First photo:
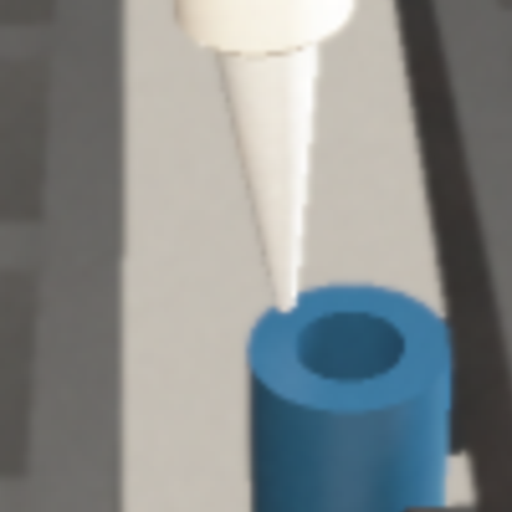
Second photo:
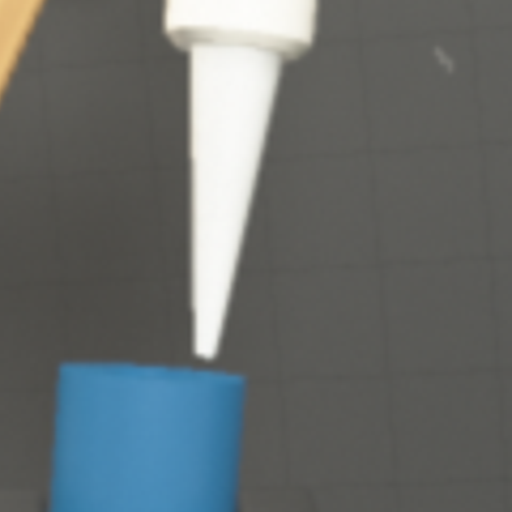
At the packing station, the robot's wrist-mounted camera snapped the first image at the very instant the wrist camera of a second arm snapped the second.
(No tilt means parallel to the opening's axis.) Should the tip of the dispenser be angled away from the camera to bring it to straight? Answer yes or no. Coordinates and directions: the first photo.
yes
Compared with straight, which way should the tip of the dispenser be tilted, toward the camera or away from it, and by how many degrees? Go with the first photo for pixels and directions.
Away from the camera, 2°
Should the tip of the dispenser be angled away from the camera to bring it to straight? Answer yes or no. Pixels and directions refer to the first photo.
yes
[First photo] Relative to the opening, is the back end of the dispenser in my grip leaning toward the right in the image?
No
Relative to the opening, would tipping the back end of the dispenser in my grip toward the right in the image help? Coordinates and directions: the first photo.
Yes
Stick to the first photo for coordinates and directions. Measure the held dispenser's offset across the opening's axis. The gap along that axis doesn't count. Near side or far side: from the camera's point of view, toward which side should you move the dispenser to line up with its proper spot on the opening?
Near side
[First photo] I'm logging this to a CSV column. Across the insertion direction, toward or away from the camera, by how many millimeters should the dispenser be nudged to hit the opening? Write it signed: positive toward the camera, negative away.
2.9
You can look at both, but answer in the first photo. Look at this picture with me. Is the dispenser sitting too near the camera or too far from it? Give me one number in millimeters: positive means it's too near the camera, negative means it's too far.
-2.9 mm
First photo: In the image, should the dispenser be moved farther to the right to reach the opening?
Yes
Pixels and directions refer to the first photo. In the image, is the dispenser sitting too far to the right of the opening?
No
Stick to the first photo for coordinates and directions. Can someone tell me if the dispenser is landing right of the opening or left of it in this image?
It's landing left of it.
